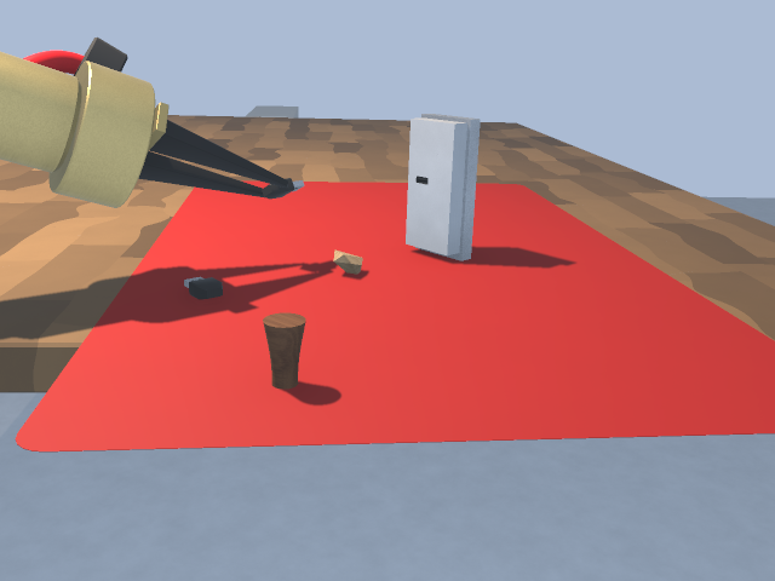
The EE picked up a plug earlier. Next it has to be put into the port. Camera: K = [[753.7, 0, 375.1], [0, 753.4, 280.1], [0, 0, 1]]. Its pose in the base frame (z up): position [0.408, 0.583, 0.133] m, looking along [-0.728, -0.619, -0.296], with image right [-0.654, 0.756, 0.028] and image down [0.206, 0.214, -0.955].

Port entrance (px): [422, 180]
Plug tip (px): [299, 185]
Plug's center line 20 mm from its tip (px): [278, 188]
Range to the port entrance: 58.4 cm
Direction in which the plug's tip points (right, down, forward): [0.68, -0.20, 0.70]
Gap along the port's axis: 84 mm
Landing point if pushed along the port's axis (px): [382, 175]
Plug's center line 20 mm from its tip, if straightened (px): [276, 188]
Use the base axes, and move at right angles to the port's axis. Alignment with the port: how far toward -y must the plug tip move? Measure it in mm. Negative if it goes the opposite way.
-45
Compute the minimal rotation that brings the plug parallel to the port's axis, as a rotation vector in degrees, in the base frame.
[0, 0, -4]
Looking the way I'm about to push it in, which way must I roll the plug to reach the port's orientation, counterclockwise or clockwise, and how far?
Clockwise, 28°.
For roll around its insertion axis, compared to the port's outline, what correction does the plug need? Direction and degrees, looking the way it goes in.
Clockwise 28°
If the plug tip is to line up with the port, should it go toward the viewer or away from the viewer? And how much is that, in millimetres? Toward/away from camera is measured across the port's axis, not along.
44 mm toward
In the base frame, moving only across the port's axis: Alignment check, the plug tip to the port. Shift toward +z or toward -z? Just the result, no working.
+z
